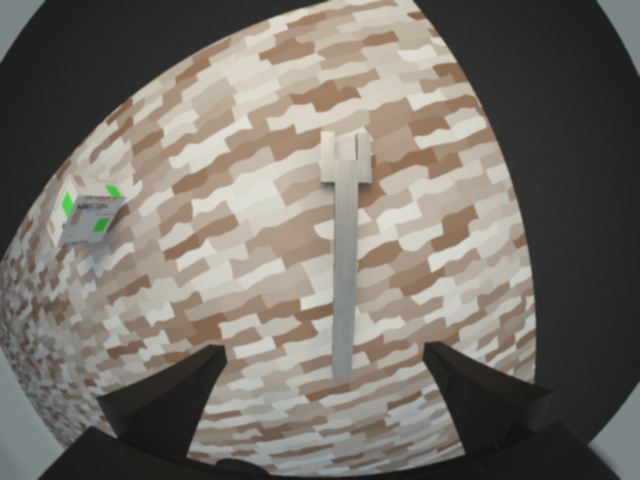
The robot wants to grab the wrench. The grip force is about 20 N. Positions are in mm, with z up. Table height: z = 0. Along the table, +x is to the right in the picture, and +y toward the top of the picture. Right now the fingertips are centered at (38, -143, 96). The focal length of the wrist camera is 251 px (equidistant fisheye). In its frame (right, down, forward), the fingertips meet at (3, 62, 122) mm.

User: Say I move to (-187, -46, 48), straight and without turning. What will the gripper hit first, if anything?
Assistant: The box
